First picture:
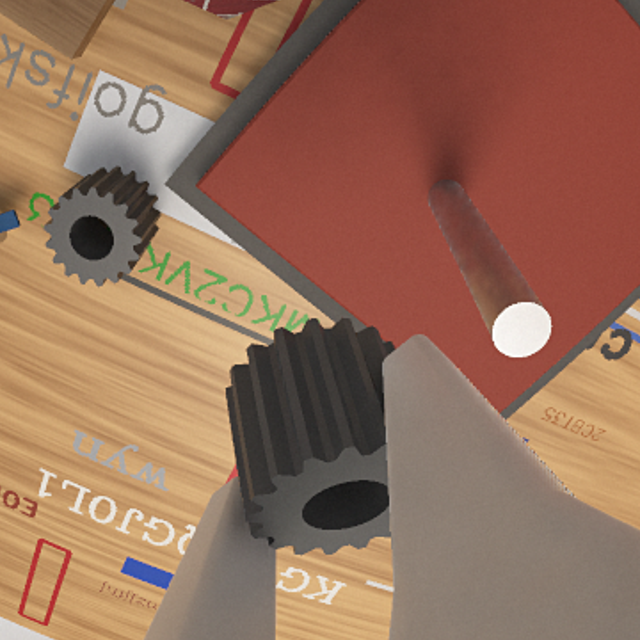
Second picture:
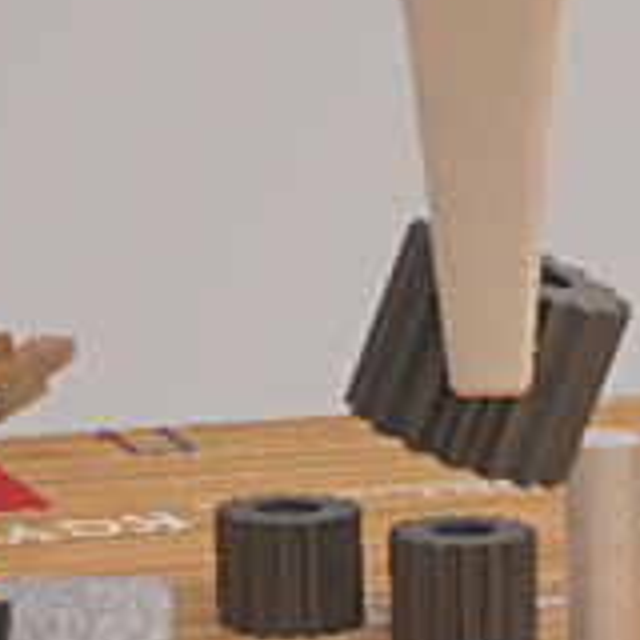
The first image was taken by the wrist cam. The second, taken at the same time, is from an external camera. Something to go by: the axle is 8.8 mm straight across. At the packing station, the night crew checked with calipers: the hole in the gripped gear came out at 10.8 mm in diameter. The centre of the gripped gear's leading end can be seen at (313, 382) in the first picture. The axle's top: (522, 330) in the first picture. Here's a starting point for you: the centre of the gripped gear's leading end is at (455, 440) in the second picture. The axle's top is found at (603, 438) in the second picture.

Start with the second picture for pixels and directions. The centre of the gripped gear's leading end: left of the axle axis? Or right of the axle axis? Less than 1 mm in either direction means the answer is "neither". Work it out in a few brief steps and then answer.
Leading end at (455, 440), axle at (603, 438)
Gap along the axis ≈ 5.0 mm
Pushed straight on, it lands at (456, 487)
Its miss has a component of 146.9 px left
Scale that way ≈ 9.5 px/mm
Offset = 146.9 / 9.5 = 15.5 mm
Answer: Left
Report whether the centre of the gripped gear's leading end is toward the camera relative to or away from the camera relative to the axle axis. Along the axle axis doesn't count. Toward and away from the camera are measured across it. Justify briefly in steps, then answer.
The second picture: leading end at (455, 440), axle at (603, 438)
The first picture: leading end at (313, 382), axle at (522, 330)
Let g be the gap along the axis, d the offset away from the second picture's camera, and s the offset to the right in the second picture
s ≈ -15.5 mm
In the second picture it looks -0.5 mm out along the axis: 0.98 g + 0.21 d = -0.5
In the first picture it looks -27.5 mm across the axis (right is positive): 0.99 d + 0.15 s = -27.5
Solving: g = 4.9 mm, d = -25.4 mm
Answer: Toward
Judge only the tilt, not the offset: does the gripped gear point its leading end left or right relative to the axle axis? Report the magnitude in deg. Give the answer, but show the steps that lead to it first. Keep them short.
Leading end at (455, 440)
10 mm back along its center line: (489, 352)
If it were straight, that would be at (454, 345)
The difference has a component of 35.3 px right
At about 9.98 px/mm, that's 35.3 / 9.98 = 3.5 mm
Its back end leans asin(3.5 / 10) = 20° that way, so its leading end points left
Answer: Left, 20 degrees
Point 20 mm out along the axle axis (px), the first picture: (564, 408)
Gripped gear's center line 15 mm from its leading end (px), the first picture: (338, 474)
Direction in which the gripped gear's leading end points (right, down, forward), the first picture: [-0.24, -0.64, 0.73]
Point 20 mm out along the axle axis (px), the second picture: (602, 259)
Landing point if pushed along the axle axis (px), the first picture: (314, 364)
